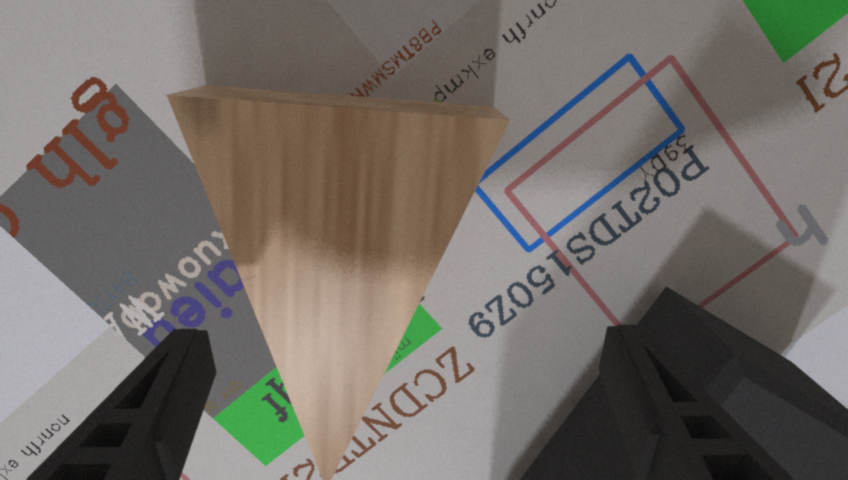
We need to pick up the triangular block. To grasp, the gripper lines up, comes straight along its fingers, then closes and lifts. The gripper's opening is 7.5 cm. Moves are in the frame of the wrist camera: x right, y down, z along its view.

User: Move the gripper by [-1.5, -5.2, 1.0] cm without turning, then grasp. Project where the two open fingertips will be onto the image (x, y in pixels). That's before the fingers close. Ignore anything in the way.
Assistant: [156, 91] and [517, 91]

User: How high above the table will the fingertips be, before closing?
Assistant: 2.9 cm

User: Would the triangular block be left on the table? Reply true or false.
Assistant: true

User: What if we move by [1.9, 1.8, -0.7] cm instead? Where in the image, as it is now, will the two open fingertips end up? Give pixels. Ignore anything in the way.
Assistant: [306, 457] and [715, 451]
